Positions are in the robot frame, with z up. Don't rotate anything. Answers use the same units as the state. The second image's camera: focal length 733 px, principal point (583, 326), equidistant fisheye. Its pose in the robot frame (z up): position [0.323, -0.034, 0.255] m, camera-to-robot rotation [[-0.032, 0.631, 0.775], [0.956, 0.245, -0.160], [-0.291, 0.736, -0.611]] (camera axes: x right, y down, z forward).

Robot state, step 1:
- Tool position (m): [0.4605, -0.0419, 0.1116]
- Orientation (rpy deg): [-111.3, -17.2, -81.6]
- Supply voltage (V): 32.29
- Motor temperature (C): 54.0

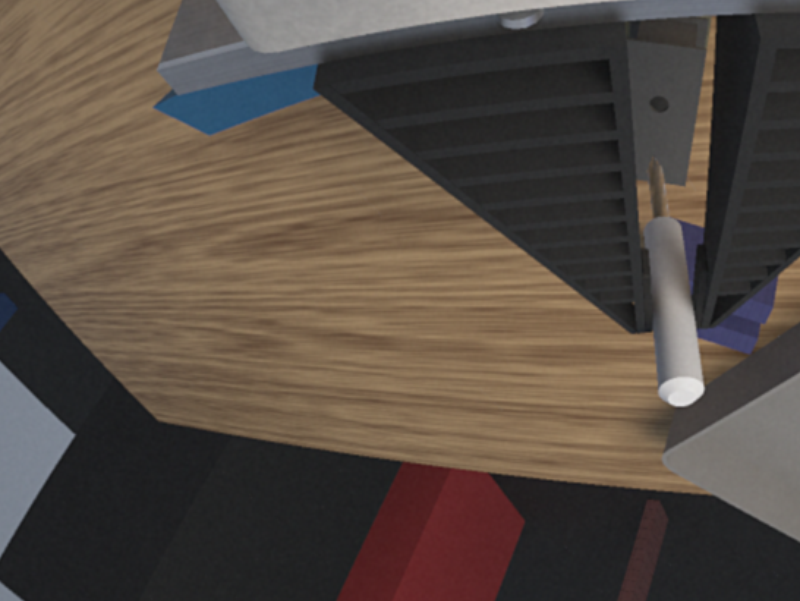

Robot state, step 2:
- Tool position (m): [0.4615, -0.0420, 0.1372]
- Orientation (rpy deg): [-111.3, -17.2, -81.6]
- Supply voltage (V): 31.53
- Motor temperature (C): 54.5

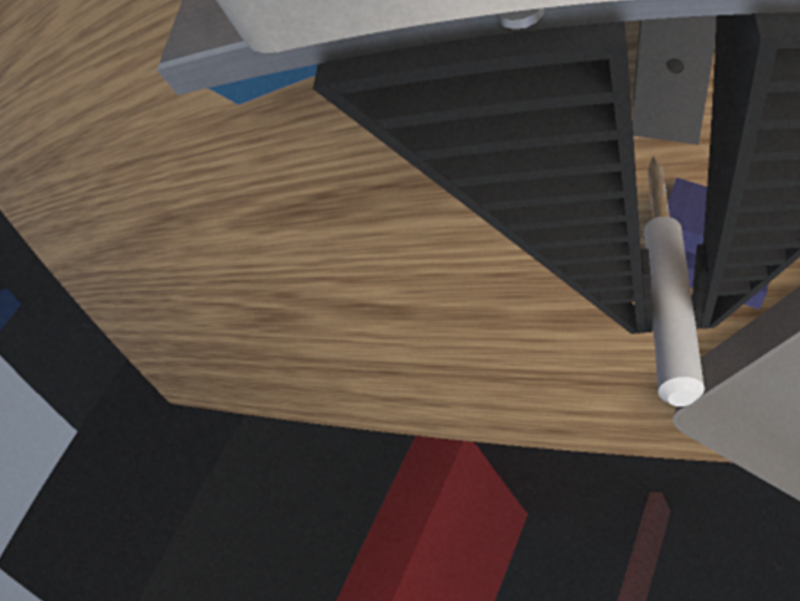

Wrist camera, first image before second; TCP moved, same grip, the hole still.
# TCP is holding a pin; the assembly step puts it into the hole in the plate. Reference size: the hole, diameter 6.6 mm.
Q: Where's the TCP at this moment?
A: [0.4615, -0.0420, 0.1372]
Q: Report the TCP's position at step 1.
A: [0.4605, -0.0419, 0.1116]
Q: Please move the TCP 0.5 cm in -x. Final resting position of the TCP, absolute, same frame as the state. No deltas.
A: [0.4565, -0.0420, 0.1372]
